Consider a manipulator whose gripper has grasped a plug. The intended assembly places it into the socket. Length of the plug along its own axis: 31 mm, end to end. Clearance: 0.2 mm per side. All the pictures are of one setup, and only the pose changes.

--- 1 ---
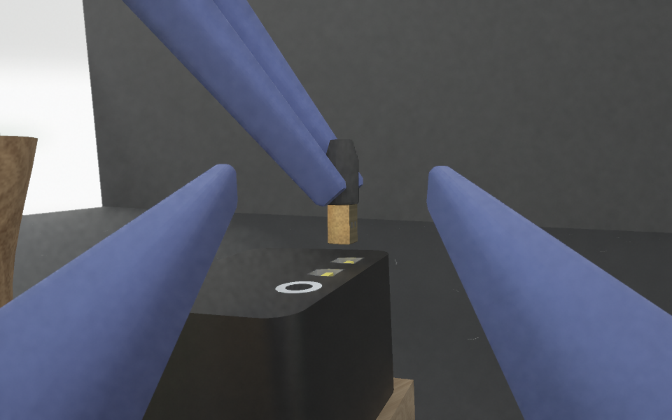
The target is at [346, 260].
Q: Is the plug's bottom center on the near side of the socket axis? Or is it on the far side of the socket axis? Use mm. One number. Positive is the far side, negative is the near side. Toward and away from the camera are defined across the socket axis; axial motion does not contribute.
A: -1
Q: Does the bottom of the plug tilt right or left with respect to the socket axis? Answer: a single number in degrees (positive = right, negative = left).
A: -2.2
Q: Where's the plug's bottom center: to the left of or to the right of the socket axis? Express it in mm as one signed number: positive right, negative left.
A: -1
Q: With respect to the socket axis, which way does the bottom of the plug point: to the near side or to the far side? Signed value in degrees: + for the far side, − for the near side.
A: -2.9

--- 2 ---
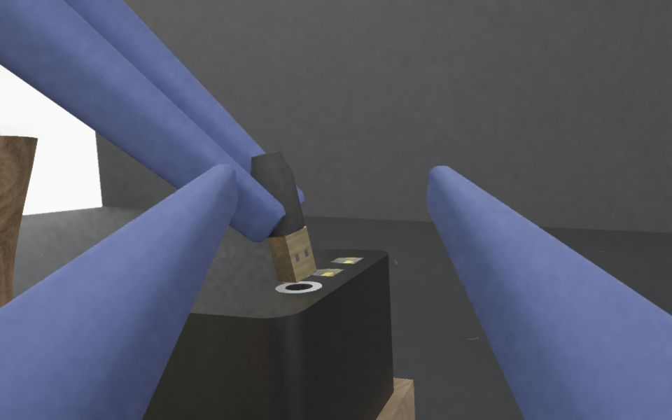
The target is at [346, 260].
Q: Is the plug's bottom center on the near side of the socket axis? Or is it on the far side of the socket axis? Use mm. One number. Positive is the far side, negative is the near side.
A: -31
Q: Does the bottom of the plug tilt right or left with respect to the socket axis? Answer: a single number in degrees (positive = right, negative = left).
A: 9.9
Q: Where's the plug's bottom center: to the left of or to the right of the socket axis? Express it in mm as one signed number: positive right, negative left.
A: -14
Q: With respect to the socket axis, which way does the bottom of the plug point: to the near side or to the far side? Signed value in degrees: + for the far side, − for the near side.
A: 4.1

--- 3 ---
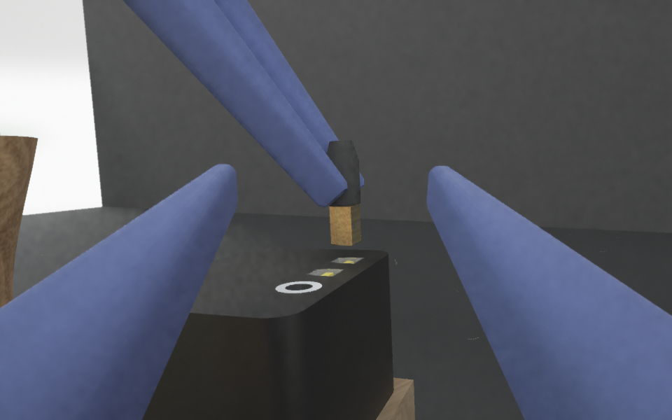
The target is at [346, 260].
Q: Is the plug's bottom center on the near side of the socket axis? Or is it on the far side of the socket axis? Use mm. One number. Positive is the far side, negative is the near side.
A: 0
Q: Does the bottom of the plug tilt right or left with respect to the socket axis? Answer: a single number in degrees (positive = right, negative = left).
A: 0.0
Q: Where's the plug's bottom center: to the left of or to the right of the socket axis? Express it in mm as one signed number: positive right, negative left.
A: 0
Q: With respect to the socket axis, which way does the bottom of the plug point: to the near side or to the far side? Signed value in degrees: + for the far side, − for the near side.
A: 0.0

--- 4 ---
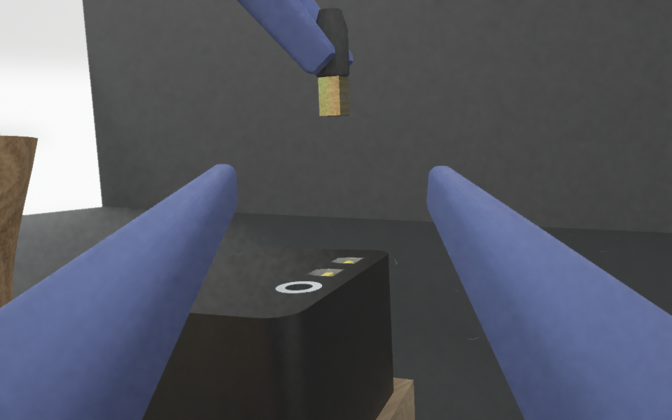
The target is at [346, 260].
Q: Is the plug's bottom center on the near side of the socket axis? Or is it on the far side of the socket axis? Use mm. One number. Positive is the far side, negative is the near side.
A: 6
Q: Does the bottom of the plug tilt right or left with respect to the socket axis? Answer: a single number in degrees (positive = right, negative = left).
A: -0.7
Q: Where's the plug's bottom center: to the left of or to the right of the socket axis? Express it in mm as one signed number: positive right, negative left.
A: -2
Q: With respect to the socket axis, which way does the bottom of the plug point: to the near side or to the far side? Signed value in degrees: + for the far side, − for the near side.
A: 4.5

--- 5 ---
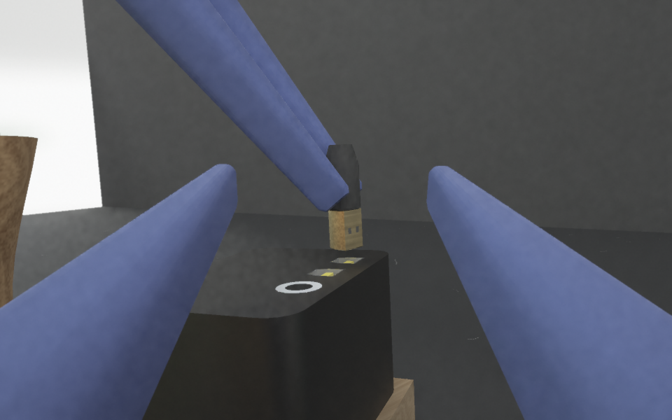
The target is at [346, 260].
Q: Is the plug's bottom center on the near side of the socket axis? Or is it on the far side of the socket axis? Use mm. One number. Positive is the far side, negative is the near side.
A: -1
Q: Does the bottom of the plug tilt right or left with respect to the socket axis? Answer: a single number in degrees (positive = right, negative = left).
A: 0.0
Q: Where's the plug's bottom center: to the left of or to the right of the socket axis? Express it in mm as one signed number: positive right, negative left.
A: 0
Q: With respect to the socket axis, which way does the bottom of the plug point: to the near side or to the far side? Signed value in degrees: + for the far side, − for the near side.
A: 0.0

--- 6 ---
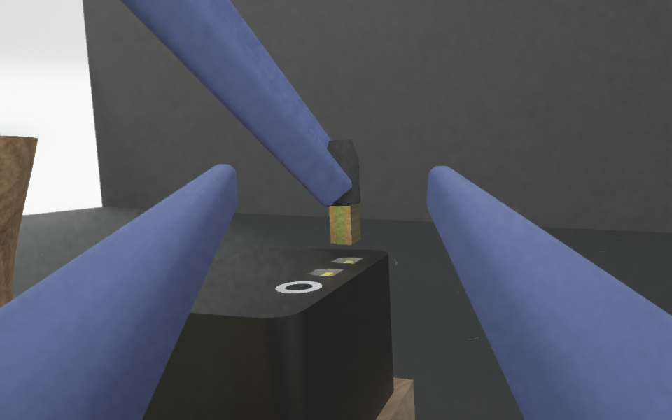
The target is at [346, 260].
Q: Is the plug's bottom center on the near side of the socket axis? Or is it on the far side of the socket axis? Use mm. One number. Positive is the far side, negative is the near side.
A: 0
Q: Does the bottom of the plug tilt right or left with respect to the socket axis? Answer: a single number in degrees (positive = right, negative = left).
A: 0.0
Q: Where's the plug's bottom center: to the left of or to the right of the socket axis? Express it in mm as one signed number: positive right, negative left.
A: 0
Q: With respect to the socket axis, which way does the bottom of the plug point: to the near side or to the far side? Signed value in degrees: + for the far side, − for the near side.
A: -0.1

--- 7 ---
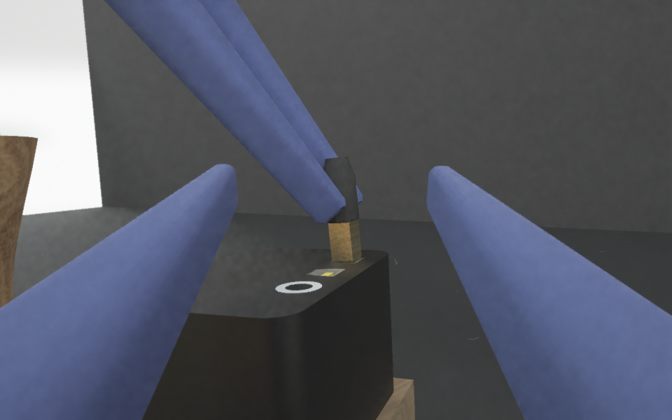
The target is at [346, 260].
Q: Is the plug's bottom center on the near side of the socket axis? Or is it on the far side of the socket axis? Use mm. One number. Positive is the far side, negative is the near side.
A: 0
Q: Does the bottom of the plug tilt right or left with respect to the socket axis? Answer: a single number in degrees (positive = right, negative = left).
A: 2.8
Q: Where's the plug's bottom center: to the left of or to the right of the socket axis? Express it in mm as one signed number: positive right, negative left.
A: 0
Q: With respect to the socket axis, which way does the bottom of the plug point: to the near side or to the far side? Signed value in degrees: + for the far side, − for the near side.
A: -1.5
